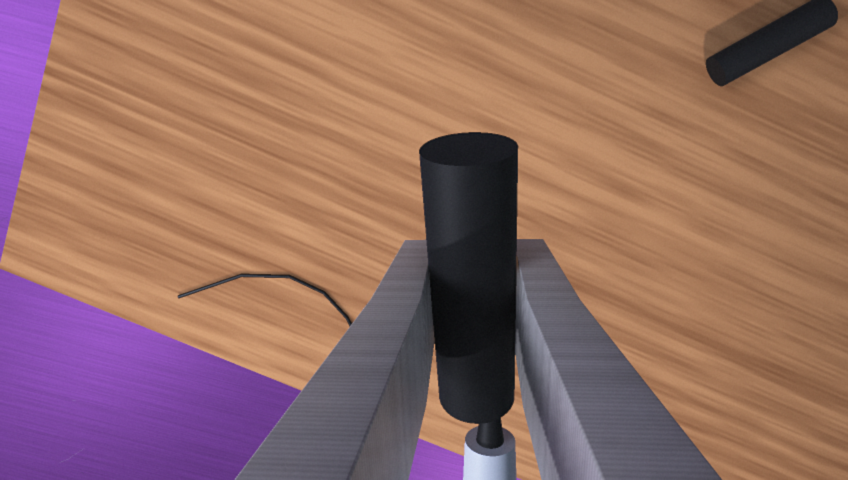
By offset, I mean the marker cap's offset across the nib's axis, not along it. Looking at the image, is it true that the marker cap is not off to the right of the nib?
Yes

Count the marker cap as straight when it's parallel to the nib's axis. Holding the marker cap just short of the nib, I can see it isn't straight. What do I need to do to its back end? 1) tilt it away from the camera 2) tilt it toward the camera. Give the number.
1

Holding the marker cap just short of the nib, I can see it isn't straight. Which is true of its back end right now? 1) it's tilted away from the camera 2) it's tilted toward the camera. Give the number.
2
